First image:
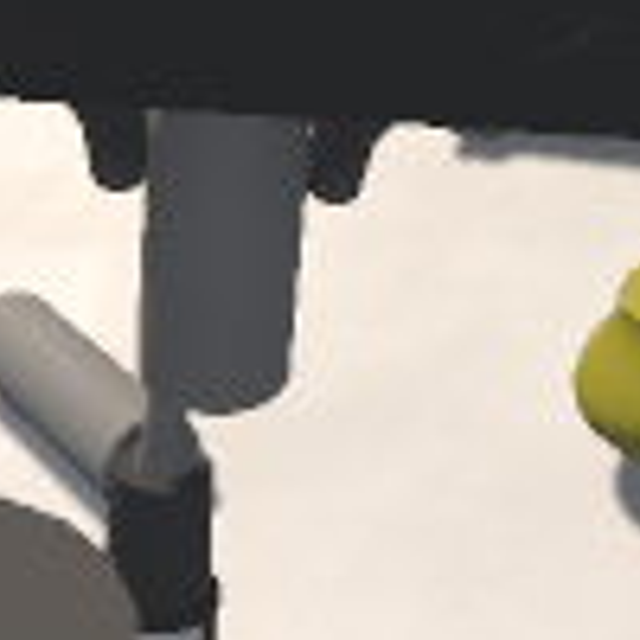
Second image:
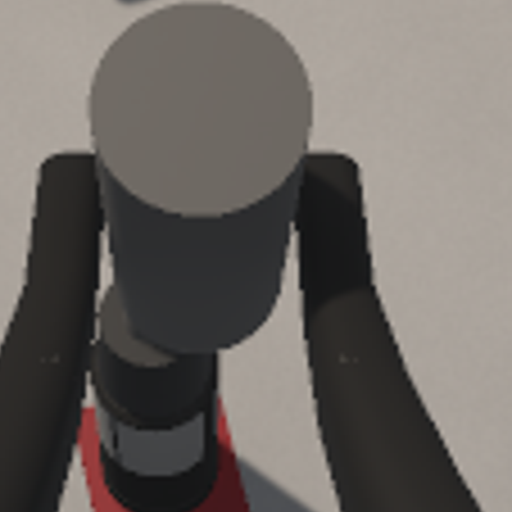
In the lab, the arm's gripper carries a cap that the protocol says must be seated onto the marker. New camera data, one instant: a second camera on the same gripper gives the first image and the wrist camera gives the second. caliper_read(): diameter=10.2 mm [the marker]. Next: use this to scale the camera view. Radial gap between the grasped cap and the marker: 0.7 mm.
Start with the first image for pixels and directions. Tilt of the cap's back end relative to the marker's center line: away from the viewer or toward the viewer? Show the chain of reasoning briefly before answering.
Leading end at [213, 369]
20 mm back along its center line: [226, 179]
If it were straight, that would be at [226, 163]
The difference has a component of 13.7 px toward the viewer
At about 4.52 px/mm, that's 13.7 / 4.52 = 3.0 mm
Its back end leans asin(3.0 / 20) = 9° that way, so its leading end points away from the viewer
=> Toward

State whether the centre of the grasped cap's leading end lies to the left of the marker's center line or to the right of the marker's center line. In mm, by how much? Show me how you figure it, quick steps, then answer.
Leading end at [213, 369], marker at [167, 383]
Gap along the axis ≈ 1.6 mm
Pushed straight on, it lands at [212, 385]
Its miss has a component of 44.6 px to the right
Scale that way ≈ 11.2 px/mm
Offset = 44.6 / 11.2 = 4.0 mm
=> 4.0 mm right
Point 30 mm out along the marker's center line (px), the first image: [185, 69]
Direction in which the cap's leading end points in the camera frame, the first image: [-0.09, 0.87, 0.48]
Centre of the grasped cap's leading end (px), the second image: [198, 272]
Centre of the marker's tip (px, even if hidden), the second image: [149, 279]
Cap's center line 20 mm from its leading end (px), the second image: [199, 210]
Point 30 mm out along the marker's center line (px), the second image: [140, 121]
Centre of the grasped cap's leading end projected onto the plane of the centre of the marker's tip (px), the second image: [198, 279]
